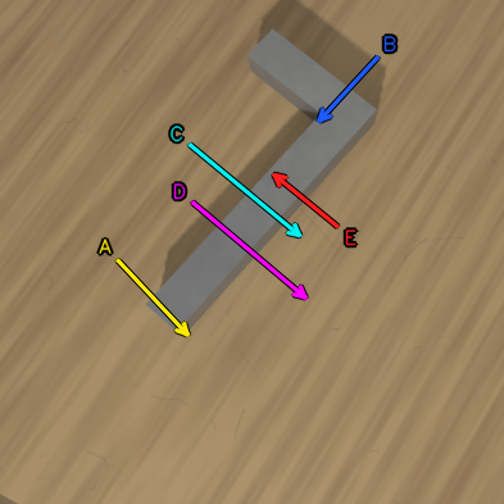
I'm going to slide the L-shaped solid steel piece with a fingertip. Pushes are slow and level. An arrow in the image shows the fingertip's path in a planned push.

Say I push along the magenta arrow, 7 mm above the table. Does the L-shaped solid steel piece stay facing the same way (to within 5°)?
No
